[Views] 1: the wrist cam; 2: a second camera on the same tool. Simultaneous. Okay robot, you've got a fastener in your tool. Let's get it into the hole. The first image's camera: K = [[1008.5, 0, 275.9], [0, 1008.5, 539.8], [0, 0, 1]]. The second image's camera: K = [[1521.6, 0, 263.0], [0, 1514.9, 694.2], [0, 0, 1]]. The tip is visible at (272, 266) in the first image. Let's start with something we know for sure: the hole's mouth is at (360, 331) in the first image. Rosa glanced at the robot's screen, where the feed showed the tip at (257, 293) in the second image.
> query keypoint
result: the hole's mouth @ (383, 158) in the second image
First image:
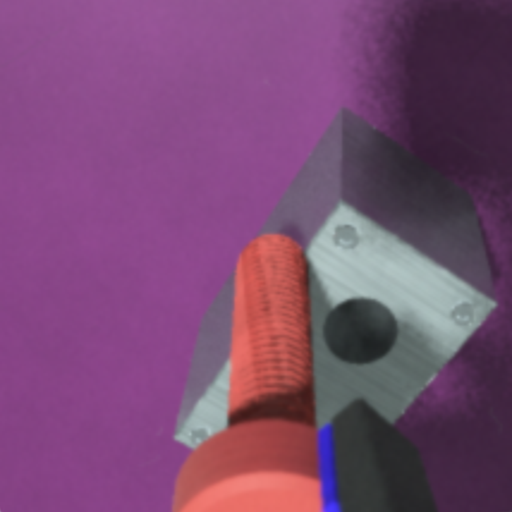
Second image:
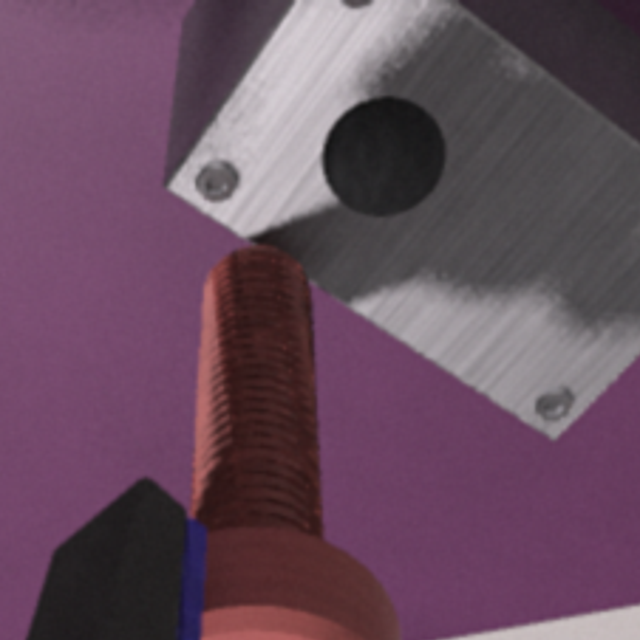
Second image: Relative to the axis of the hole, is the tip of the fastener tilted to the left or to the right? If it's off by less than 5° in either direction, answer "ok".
ok
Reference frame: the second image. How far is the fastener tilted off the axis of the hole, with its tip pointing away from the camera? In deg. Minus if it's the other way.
3
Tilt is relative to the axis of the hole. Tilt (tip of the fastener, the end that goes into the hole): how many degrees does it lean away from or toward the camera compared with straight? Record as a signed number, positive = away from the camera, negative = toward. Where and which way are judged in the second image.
3°
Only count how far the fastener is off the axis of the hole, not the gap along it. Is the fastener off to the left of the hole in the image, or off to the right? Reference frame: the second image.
It's off to the left.
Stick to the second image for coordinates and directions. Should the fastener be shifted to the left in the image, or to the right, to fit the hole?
It should be shifted to the right.
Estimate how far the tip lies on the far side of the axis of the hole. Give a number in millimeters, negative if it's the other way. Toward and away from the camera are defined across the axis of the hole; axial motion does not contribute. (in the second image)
18
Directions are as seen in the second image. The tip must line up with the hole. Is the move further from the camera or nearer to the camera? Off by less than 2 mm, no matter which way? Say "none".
Nearer
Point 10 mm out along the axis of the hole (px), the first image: (360, 353)
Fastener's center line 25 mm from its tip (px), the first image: (272, 321)
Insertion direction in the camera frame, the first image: [0.06, -0.64, 0.76]
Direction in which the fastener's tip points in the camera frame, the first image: [0.00, -0.65, 0.76]
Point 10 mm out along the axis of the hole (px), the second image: (387, 190)
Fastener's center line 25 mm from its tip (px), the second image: (257, 375)
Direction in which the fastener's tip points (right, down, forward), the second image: [0.00, -0.65, 0.76]
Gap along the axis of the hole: 3 mm
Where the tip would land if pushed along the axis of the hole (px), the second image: (258, 284)
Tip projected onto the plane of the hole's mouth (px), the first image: (273, 261)
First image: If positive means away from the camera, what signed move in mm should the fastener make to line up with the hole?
+16 mm
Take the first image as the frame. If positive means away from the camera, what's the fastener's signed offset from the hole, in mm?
-16 mm
